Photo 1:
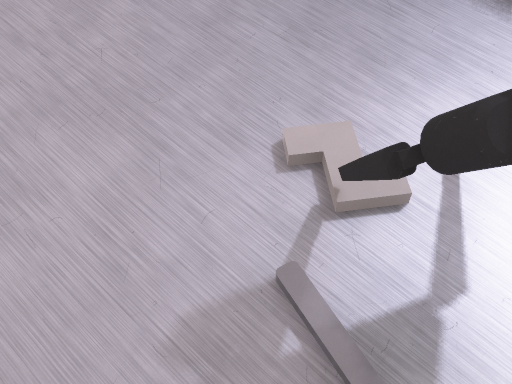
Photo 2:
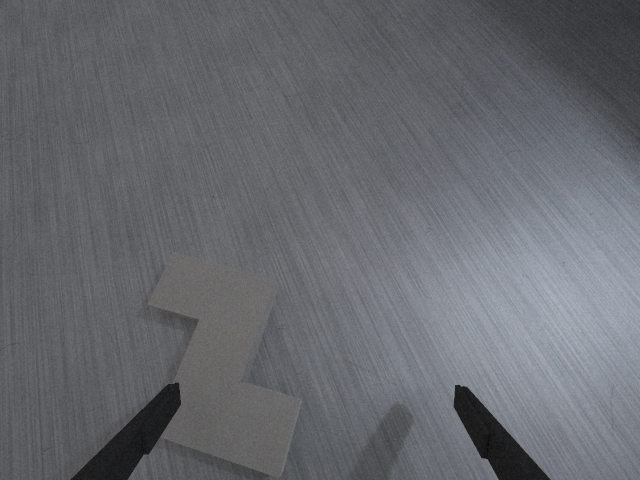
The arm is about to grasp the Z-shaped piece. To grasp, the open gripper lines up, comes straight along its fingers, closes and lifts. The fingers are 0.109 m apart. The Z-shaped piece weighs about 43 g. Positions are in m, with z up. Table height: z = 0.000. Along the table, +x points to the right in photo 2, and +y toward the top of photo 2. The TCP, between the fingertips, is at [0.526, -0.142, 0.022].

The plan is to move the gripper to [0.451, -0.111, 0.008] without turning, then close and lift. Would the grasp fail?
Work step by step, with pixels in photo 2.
Open fingertips: [49, 322] and [273, 322]
Their height above the table: 0.008 m
Way in: clear.
The fingers overlap it by 0.009 m from their tips.
Width at the pads: 0.054 m
Once gripped, the pads press on it head-on.
Weight: about 43 g
Center of mass: [223, 351]
The pads can hold that.
Answer: No.
